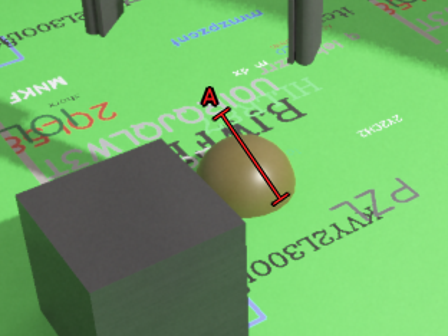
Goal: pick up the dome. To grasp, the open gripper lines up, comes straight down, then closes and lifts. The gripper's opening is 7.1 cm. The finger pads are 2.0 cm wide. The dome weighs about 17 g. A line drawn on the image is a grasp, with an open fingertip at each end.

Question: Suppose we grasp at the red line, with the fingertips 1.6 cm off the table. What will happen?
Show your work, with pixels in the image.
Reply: Open fingertips: [221, 113] and [280, 199]
Way in: clear.
The fingers overlap it by 0.8 cm from their tips.
They meet a corner or a slope.
That's too steep for friction to hold.
Answer: It slips out of the fingers as they lift.
